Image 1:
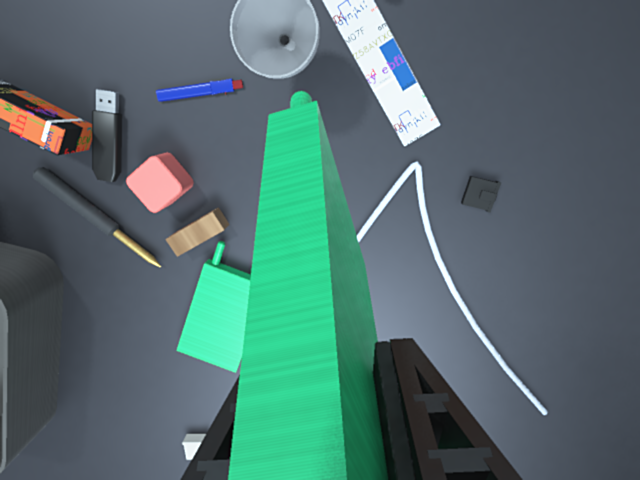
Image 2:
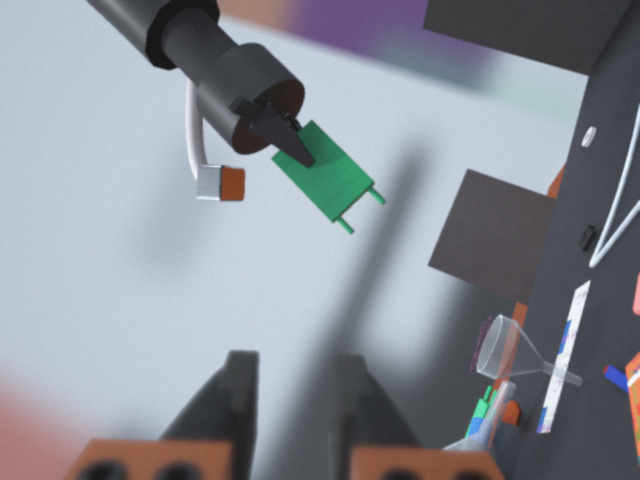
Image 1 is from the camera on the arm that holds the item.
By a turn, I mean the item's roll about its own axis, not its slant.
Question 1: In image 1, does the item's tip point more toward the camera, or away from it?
away
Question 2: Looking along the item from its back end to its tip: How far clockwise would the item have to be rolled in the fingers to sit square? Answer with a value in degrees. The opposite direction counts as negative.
13
